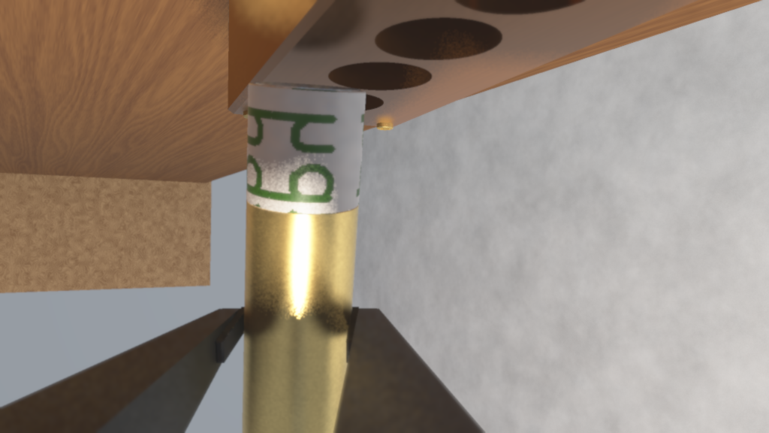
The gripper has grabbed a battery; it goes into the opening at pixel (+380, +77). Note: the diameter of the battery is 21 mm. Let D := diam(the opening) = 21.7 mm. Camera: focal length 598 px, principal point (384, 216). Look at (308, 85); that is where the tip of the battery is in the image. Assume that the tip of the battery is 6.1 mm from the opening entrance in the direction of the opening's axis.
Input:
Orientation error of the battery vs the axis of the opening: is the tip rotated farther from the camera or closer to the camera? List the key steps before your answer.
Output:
If it were straight, the battery would be seen about 75° from end-on
It's seen about 92° from end-on
Its back end leans 92 - 75 = 17° farther from the camera, so its tip points closer to the camera
Answer: closer

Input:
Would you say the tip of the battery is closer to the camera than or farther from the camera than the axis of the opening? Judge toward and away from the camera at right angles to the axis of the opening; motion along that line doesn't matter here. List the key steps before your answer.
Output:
Tip at (308, 85), opening at (380, 77)
Gap along the axis ≈ 6.1 mm
Pushed straight in, it lands at (308, 52)
Its miss has a component of 23.6 px closer to the camera
Scale that way ≈ 1.5 px/mm
Offset = 23.6 / 1.5 = 15.7 mm
Answer: closer

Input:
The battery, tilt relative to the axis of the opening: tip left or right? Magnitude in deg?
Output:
right, 3°

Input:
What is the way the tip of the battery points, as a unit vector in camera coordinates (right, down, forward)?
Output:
[0.07, -0.97, -0.24]

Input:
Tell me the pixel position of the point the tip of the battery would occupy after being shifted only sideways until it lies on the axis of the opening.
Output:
(380, 106)

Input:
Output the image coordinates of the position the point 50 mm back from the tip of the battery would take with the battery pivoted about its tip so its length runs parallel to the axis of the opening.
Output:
(305, 365)

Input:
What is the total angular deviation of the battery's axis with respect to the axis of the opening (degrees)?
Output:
17°
